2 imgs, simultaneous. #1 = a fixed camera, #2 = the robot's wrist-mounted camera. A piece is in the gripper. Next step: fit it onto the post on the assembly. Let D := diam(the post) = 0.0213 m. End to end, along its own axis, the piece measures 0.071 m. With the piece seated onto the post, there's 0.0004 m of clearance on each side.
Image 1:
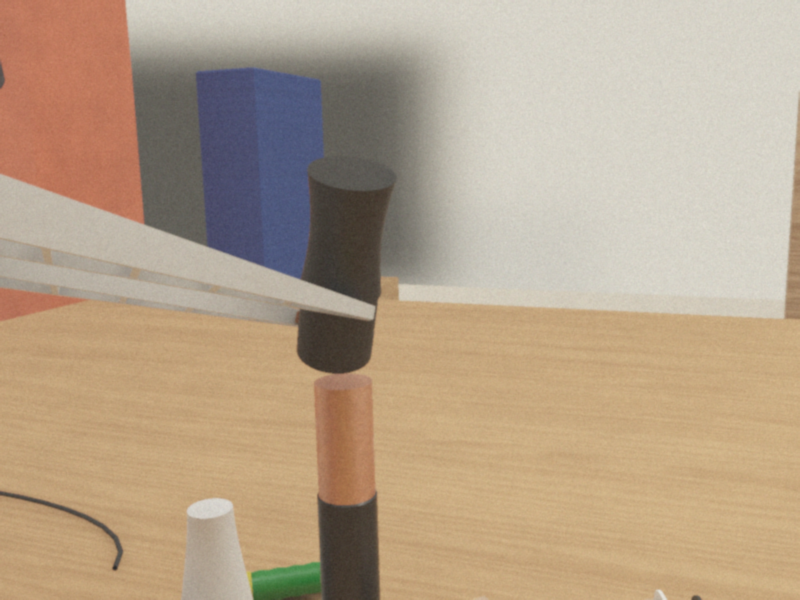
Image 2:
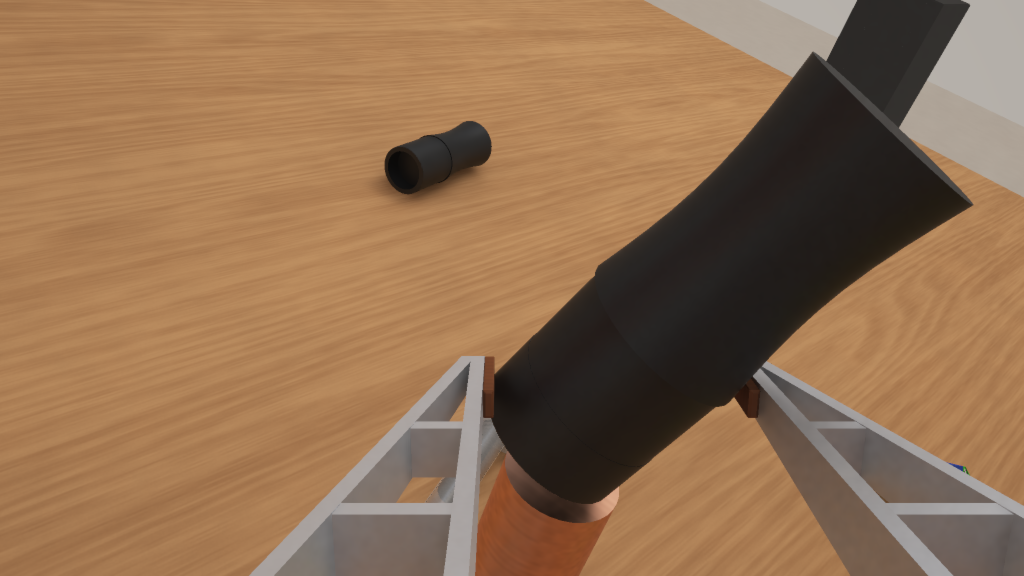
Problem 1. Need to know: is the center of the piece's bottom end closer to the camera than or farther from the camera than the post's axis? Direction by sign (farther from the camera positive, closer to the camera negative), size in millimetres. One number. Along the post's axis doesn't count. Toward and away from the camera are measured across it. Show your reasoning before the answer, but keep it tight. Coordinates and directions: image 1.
Image 1: bottom at (334, 351), post at (343, 381)
Image 2: bottom at (550, 433), post at (562, 474)
Let g be the gap along the axis, d the offset away from image 1's camera, and s the offset to the right in image 1
s ≈ -2.8 mm
In image 1 it looks 10.9 mm out along the axis: 0.96 g + 0.28 d = 10.9
In image 2 it looks -4.7 mm across the axis (right is positive): -1.0 d - 0.04 s = -4.7
Solving: g = 10.0 mm, d = 4.8 mm
Final answer: 4.8

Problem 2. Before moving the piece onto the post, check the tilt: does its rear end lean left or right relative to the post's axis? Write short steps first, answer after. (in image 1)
Bottom at (334, 351)
50 mm back along its center line: (346, 230)
If it were straight, that would be at (328, 216)
The difference has a component of 16.8 px right
At about 2.9 px/mm, that's 16.8 / 2.9 = 5.8 mm
Its rear end leans asin(5.8 / 50) = 7° that way, so its bottom points left
Final answer: Right

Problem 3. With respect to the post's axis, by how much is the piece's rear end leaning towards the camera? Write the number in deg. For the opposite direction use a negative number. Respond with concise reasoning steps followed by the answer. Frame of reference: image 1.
If it were straight, the piece would be seen about 76° from end-on
It's seen about 55° from end-on
Its rear end leans 76 - 55 = 21° closer to the camera, so its bottom points farther from the camera
Final answer: 21

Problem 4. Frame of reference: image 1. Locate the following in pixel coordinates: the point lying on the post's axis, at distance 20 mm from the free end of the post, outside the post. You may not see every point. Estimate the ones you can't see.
(341, 327)

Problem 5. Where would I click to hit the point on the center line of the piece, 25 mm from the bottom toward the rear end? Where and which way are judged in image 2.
(652, 341)

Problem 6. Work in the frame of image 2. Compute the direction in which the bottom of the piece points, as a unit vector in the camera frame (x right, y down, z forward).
[-0.62, 0.65, 0.44]

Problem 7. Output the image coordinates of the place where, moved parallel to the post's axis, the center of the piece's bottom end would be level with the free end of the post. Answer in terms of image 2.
(533, 473)

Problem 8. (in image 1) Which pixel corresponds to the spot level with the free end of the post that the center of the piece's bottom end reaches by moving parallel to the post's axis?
(335, 378)
